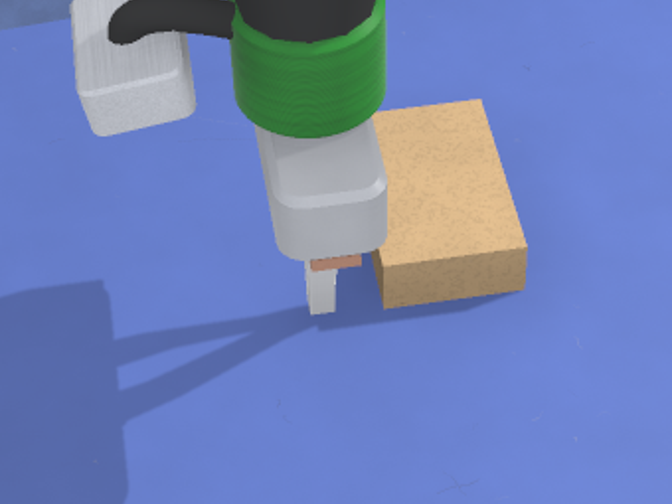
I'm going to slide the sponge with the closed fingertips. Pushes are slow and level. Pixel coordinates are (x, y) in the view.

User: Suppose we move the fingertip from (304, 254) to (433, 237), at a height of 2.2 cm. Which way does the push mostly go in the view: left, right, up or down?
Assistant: right

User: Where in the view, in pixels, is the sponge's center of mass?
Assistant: (433, 200)

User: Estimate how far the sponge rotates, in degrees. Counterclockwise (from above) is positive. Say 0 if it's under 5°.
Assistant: 23
